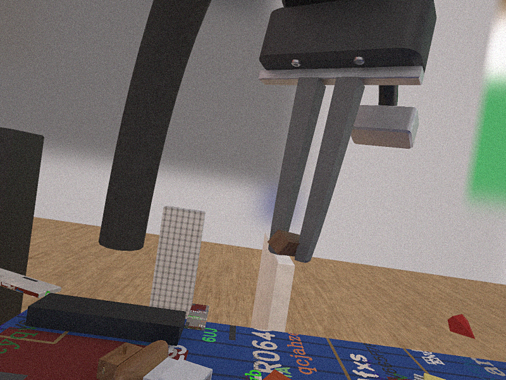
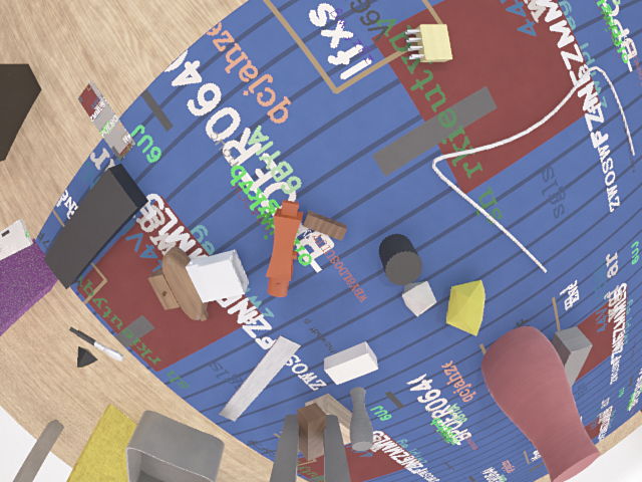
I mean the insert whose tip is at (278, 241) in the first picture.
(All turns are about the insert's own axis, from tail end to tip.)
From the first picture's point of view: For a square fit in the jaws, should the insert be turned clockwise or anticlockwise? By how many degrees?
31.1° anticlockwise
